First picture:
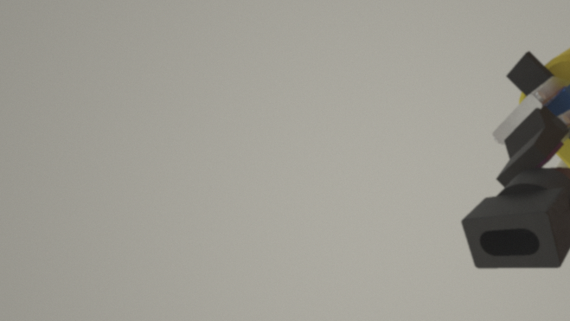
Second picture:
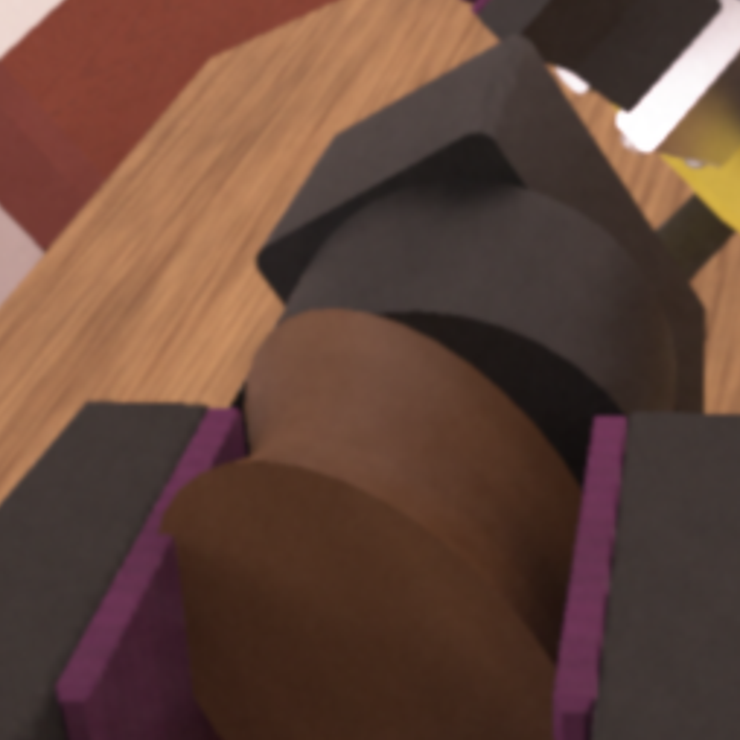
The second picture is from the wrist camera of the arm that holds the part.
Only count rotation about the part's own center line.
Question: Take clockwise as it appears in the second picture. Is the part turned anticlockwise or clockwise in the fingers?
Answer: anticlockwise

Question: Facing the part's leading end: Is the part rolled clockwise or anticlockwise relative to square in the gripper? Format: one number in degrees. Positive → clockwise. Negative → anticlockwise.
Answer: 31

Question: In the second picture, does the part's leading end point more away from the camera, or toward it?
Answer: away

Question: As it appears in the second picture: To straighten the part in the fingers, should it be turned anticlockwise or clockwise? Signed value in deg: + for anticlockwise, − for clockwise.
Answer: -31

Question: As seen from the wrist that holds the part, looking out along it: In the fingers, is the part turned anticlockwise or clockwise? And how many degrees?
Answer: anticlockwise, 31°
